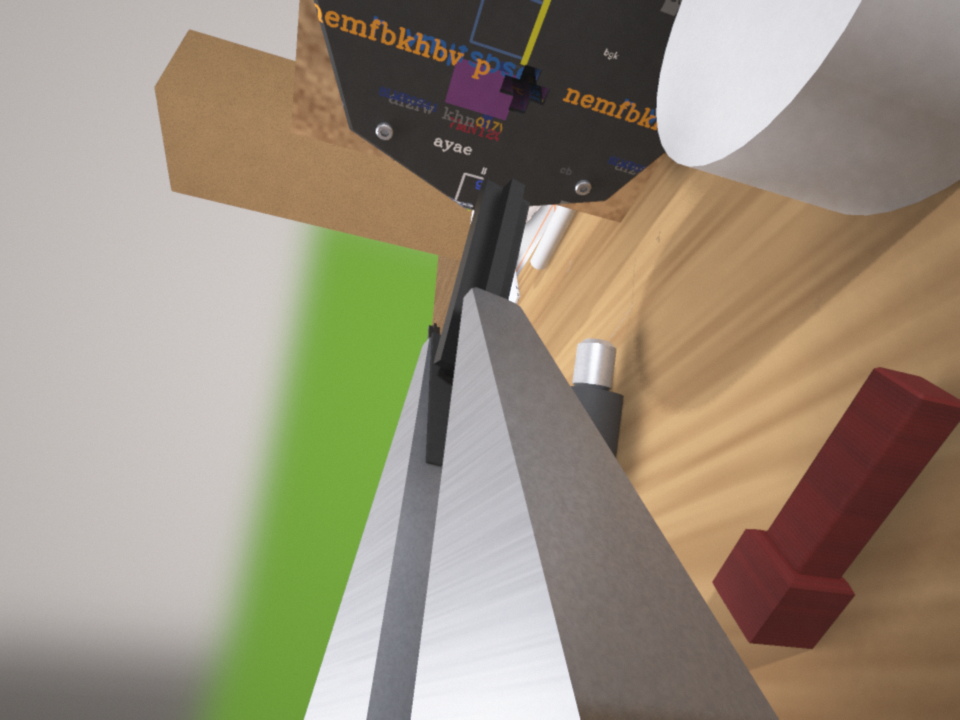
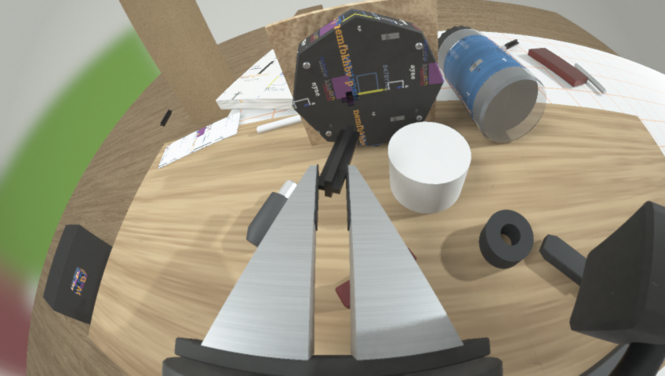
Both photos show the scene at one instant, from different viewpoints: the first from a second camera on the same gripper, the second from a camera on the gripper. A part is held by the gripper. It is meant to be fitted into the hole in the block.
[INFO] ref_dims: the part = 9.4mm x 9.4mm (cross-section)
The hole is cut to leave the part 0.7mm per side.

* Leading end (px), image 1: [505, 194]
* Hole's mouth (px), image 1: [524, 90]
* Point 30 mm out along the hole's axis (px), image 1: [532, 169]
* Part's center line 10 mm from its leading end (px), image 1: [494, 239]
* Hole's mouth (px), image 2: [350, 98]
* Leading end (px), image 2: [350, 132]
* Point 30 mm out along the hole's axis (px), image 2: [355, 130]
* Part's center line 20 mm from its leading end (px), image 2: [339, 160]
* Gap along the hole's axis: 36 mm
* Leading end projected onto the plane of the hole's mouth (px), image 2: [344, 93]
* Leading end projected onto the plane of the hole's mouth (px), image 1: [501, 96]
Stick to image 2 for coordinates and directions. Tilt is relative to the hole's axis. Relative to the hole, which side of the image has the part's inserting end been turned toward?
Right
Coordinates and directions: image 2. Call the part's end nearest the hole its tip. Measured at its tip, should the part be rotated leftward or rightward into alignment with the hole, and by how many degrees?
Leftward, 18°
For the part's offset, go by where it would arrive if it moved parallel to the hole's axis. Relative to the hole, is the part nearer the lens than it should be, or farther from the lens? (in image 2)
Nearer
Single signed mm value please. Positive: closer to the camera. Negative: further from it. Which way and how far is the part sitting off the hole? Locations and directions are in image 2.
4
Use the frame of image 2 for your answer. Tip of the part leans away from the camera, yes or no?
Yes
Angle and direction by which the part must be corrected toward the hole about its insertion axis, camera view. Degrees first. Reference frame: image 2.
13° counterclockwise
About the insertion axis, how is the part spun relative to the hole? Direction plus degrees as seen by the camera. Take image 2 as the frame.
CW 13°
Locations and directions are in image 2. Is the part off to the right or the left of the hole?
It's off to the left.
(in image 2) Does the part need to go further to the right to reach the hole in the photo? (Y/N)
Y
